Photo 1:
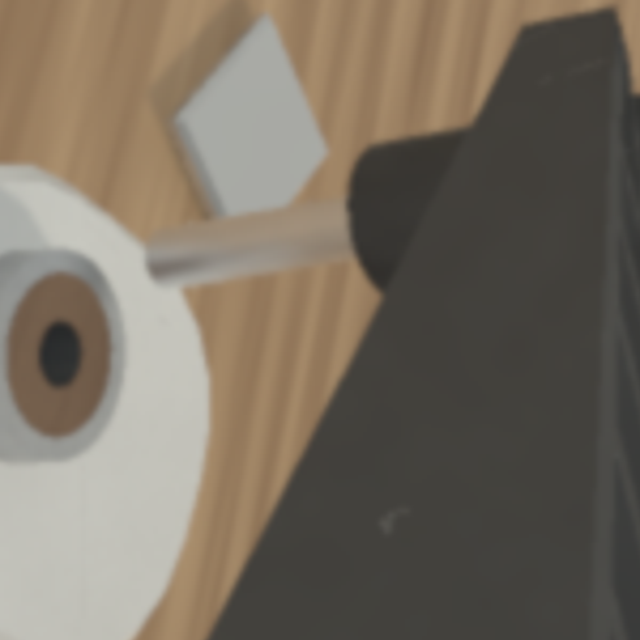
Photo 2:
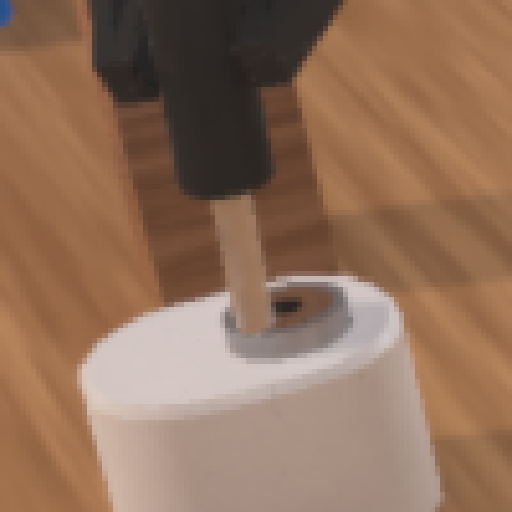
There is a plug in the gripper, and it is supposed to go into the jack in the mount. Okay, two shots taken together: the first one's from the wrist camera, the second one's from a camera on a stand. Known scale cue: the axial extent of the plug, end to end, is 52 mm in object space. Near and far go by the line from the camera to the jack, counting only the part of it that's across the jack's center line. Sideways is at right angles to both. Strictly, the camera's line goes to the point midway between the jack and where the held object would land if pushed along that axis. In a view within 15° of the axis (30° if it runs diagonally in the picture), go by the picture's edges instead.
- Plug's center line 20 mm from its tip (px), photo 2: [223, 160]
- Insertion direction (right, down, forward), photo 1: [-0.88, 0.14, 0.45]
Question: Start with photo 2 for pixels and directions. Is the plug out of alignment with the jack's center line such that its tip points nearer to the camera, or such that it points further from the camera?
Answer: Further
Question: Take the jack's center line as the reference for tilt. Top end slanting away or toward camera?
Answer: toward
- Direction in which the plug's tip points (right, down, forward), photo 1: [-0.88, 0.22, 0.42]
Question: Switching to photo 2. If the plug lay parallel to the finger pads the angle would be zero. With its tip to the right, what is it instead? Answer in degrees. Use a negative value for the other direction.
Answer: -9
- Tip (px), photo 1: [157, 260]
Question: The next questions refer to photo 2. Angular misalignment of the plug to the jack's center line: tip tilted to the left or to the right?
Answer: Left
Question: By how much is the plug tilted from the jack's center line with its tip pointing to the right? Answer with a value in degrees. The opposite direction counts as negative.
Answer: -2
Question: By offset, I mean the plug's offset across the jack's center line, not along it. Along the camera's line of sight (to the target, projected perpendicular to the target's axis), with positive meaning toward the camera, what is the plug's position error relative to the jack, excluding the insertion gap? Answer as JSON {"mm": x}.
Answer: {"mm": 9}
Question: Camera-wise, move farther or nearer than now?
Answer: Farther
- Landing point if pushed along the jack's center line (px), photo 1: [132, 261]
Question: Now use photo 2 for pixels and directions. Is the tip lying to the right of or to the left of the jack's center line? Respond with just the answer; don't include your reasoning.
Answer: Left
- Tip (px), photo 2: [256, 328]
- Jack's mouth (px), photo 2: [284, 307]
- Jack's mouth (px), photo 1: [60, 354]
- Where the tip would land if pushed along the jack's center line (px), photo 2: [260, 345]
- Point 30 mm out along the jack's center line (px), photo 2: [221, 50]
